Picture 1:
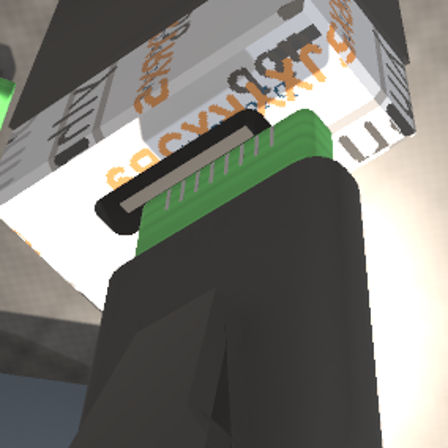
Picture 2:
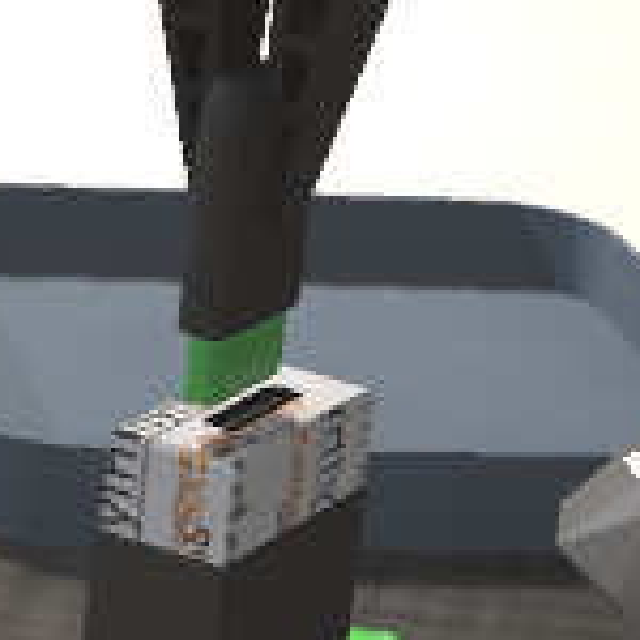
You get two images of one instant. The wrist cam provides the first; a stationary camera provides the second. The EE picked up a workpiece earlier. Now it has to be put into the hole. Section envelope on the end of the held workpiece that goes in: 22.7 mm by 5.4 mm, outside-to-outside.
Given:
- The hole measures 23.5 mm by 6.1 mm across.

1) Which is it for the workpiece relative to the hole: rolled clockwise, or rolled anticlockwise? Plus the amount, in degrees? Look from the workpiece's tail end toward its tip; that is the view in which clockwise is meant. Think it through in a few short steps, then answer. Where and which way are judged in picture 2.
Across its tip, its midline runs from [216, 382] to [247, 391]
Matched to the hole, that would run from [216, 382] to [247, 391]
So it's rolled about 0°
Answer: 0°

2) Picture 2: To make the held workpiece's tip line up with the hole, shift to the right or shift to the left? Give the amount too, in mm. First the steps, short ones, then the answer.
Tip at [231, 386], hole at [253, 407]
Gap along the axis ≈ 5.1 mm
Pushed straight in, it lands at [227, 418]
Its miss has a component of 23.9 px to the left
Scale that way ≈ 6.61 px/mm
Offset = 23.9 / 6.61 = 3.6 mm
Answer: right, 3.6 mm

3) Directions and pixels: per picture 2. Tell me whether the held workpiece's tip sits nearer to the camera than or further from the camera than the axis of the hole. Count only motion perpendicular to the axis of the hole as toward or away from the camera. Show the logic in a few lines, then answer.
Picture 2: tip at [231, 386], hole at [253, 407]
Picture 1: tip at [235, 172], hole at [185, 174]
Let g be the gap along the axis, d the offset away from picture 2's camera, and s the offset to the right in picture 2
s ≈ -3.6 mm
In picture 2 it looks 2.7 mm out along the axis: 0.94 g + 0.34 d = 2.7
In picture 1 it looks -0.9 mm out along the axis: 0.58 g + 0.78 d - 0.25 s = -0.9
Solving: g = 5.1 mm, d = -6.1 mm
Answer: nearer

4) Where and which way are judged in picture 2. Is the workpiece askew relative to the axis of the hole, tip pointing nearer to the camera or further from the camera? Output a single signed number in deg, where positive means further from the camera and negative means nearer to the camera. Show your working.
Tip at [231, 386]
30 mm back along its center line: [251, 195]
If it were straight, that would be at [253, 196]
The difference has a component of 0.6 px further from the camera
At about 1.95 px/mm, that's 0.6 / 1.95 = 0.3 mm
Its tail end leans asin(0.3 / 30) = 1° that way, so its tip points nearer to the camera
Answer: -1
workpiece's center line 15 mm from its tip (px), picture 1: [229, 265]
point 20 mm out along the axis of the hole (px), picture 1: [167, 293]
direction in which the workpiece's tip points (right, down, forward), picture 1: [-0.01, -0.50, 0.86]
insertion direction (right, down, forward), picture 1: [-0.01, -0.49, 0.87]
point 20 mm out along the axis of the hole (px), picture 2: [267, 283]
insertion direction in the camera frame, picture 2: [-0.11, 0.96, 0.27]
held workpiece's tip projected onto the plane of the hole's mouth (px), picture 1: [237, 146]
